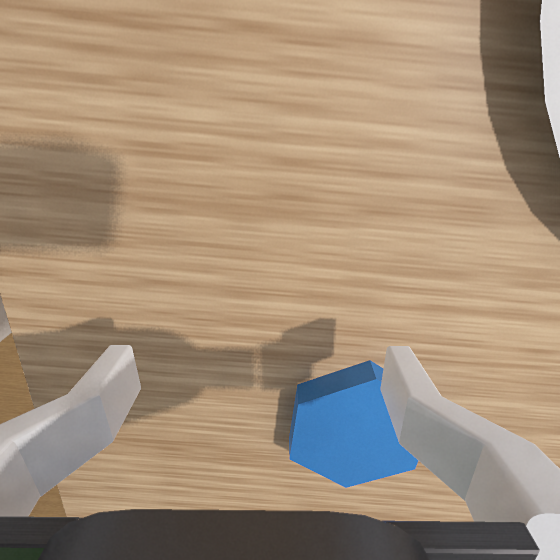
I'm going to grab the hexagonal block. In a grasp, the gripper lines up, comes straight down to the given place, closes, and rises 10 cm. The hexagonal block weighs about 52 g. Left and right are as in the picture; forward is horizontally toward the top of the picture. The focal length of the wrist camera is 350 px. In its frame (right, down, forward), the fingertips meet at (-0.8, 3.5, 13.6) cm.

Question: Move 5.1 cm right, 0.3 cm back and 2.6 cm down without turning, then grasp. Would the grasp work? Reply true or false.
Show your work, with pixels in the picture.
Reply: Open fingertips: (269, 336) and (479, 337)
Their height above the table: 0.8 cm
Way in: clear.
Between the pads: nothing. They close 0.9 cm to the side of it.
Answer: false
